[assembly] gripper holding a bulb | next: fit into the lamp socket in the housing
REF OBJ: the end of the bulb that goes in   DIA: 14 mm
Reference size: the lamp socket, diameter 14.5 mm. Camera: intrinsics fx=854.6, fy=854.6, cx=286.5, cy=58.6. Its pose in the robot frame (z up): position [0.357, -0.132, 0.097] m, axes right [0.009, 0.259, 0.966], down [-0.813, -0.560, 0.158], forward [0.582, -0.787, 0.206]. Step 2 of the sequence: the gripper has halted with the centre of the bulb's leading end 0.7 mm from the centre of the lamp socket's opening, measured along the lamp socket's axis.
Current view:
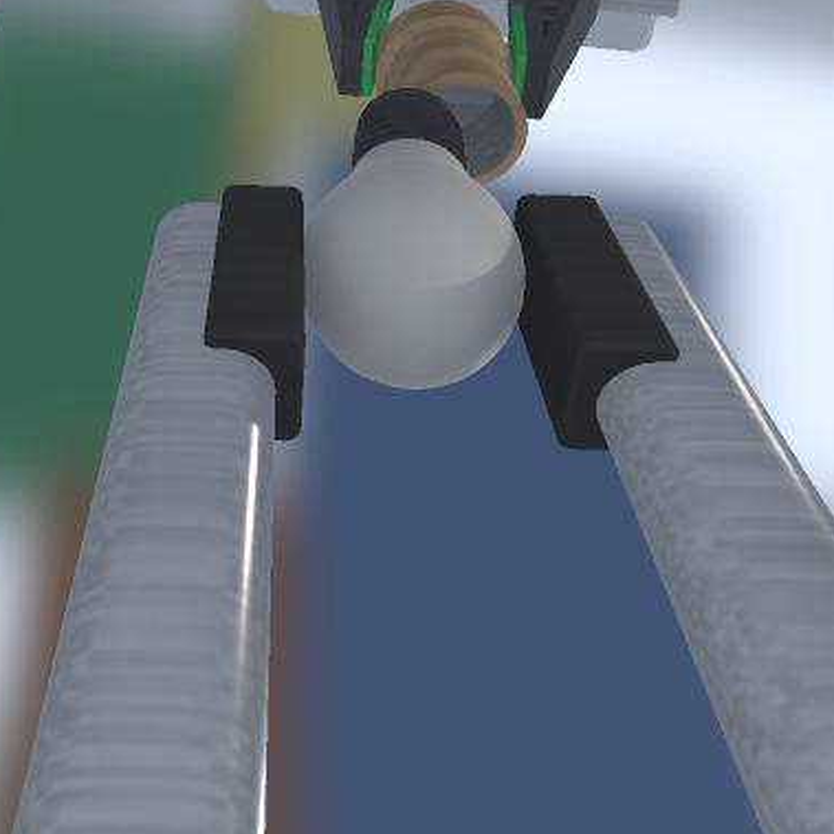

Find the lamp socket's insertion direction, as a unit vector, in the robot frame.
[0.87, -0.47, 0.15]
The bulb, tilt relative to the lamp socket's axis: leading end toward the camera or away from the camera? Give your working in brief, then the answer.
If it were straight, the bulb would be seen about 30° from end-on
It's seen about 29° from end-on
Its back end leans 30 - 29 = 1° toward the camera, so its leading end points away from the camera
Answer: Away
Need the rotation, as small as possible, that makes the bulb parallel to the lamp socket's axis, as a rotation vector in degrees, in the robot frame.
[2, 4, -1]
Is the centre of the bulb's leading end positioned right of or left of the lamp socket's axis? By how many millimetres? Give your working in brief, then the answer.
Leading end at x=408, y=132, lamp socket at x=460, y=133
Gap along the axis ≈ 0.7 mm
Pushed straight in, it lands at x=407, y=129
Its miss has a component of 51.0 px left
Scale that way ≈ 7.65 px/mm
Offset = 51.0 / 7.65 = 6.7 mm
Answer: Left, 6.7 mm
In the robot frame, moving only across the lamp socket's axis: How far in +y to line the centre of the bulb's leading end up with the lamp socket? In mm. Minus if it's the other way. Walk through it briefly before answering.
Move right ≈ 6.7 mm, along [0.11, 0.50, 0.86]
Move away from the camera ≈ 2.3 mm, along [-0.48, -0.73, 0.48]
y: 6.7 × 0.5 + 2.3 × -0.73 = 1.7 mm
Answer: 1.7
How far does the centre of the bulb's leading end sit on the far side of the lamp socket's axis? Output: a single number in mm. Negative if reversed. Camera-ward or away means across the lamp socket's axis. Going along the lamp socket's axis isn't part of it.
-2.3
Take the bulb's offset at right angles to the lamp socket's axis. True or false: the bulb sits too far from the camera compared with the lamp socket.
False
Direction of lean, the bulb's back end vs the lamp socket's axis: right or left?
Left
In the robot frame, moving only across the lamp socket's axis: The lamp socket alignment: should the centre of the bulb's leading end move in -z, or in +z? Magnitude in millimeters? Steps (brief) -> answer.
Move right ≈ 6.7 mm, along [0.11, 0.50, 0.86]
Move away from the camera ≈ 2.3 mm, along [-0.48, -0.73, 0.48]
z: 6.7 × 0.86 + 2.3 × 0.48 = 6.9 mm
Answer: +z, 6.9 mm
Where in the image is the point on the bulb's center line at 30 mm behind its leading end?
x=410, y=279
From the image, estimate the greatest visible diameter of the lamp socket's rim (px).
111 px
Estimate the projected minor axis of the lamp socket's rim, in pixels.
94 px
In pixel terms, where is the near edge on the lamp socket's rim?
x=450, y=86
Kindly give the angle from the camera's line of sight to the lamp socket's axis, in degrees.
31°
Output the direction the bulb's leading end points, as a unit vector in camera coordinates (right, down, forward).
[0.12, -0.41, 0.90]
